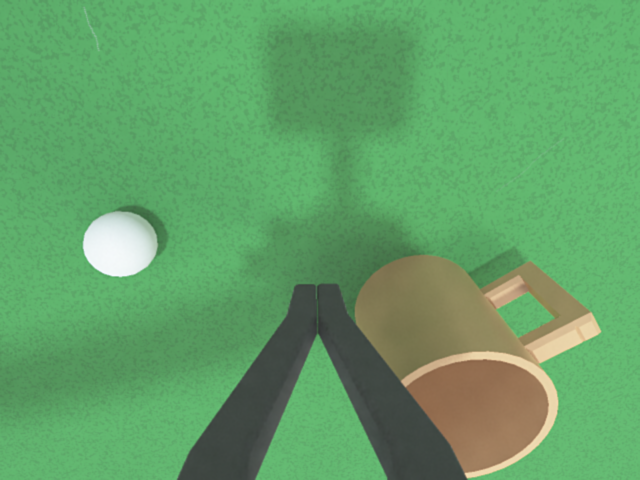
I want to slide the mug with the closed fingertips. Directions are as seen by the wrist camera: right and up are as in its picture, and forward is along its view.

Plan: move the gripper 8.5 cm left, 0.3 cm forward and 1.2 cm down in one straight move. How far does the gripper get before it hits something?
All the way
